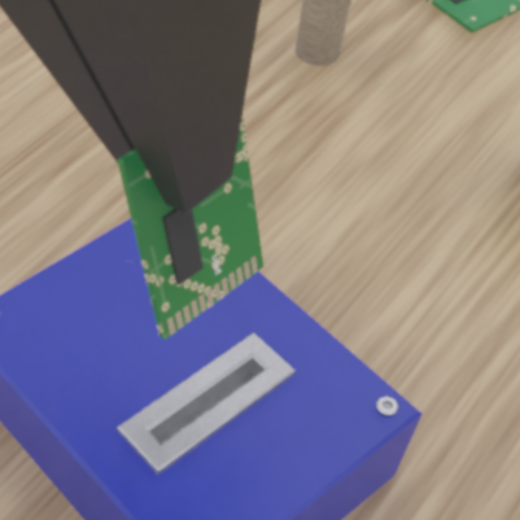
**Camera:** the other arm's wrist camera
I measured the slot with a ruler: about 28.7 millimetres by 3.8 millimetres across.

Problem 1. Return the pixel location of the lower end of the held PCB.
[213, 301]
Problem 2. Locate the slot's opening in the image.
[208, 397]
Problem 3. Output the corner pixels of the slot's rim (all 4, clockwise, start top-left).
[149, 428], [252, 355], [265, 367], [161, 441]
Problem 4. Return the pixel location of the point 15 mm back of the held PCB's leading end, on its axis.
[201, 235]
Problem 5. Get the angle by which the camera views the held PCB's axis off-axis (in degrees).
53
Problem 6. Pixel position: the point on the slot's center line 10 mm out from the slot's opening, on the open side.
[211, 370]
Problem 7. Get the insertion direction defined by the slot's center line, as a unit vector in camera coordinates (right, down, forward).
[-0.02, 0.57, 0.82]
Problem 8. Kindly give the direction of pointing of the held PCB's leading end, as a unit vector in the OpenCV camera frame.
[0.17, 0.74, 0.65]
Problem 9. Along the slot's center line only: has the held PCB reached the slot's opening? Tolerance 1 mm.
no
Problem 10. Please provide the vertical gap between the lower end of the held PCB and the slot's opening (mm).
25.6
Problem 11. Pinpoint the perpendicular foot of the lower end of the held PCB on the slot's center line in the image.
[215, 322]
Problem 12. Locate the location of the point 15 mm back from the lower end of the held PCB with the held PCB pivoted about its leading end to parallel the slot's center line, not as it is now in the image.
[218, 248]
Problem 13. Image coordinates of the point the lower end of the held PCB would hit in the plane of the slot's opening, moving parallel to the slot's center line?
[206, 377]
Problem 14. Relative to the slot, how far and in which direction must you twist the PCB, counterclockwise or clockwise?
Twist it 4° clockwise.
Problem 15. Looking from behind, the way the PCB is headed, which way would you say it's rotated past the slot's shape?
Counterclockwise.
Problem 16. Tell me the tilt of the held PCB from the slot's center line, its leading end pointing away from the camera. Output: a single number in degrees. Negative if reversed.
-13
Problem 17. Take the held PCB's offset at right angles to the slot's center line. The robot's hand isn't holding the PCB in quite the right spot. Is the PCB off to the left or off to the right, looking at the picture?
It's off to the left.
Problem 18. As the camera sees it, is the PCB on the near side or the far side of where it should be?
the far side
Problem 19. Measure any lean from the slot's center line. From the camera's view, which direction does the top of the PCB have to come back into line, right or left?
Right
